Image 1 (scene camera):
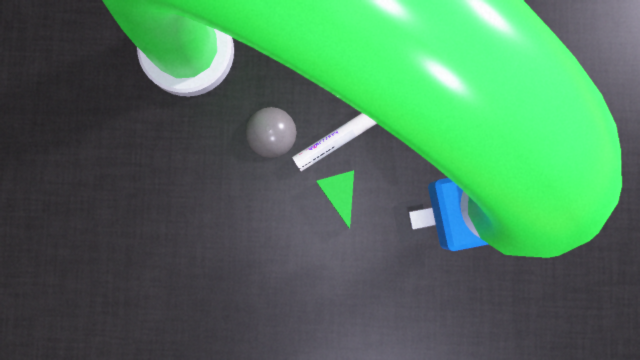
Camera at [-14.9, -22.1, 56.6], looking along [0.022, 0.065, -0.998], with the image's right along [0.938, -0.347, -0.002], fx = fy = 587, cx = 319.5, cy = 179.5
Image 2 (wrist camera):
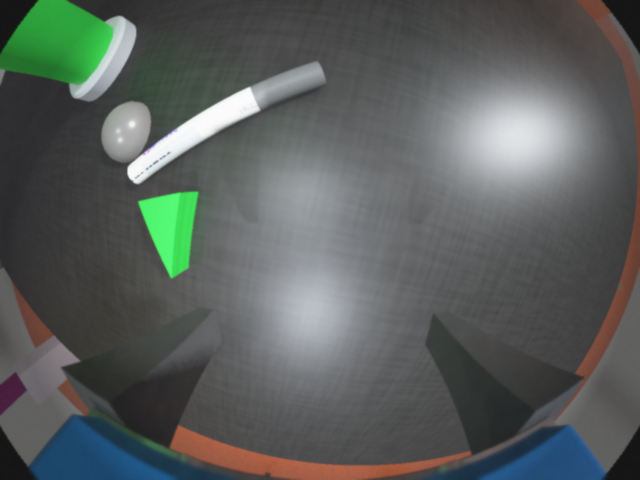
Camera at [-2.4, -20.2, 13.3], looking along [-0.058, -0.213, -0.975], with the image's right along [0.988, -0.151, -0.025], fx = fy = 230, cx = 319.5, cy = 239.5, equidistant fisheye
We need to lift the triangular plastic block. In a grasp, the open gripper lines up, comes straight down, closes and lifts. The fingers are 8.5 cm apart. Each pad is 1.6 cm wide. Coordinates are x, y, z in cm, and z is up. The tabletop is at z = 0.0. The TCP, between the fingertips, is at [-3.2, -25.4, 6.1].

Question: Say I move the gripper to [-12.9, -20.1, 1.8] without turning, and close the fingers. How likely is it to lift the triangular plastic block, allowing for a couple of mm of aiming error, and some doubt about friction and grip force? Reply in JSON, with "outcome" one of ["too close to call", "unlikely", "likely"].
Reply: {"outcome": "too close to call"}
